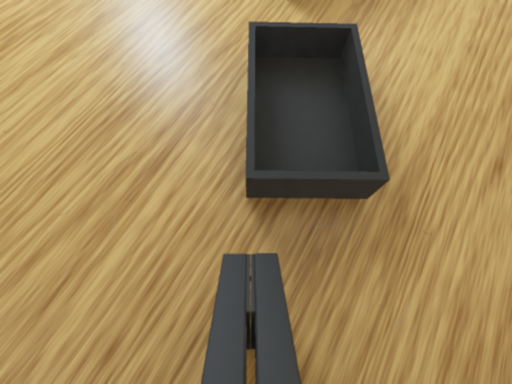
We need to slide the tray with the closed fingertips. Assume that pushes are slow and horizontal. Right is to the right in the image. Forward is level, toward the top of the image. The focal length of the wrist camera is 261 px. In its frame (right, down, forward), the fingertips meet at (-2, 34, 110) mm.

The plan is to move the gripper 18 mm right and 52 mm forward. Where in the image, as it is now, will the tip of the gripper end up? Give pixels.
(286, 163)

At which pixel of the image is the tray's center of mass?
(303, 109)

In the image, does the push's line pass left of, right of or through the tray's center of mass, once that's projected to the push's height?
Through it

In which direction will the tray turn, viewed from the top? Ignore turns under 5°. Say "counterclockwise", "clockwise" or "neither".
neither

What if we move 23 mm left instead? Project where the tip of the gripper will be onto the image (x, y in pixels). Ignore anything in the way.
(196, 272)
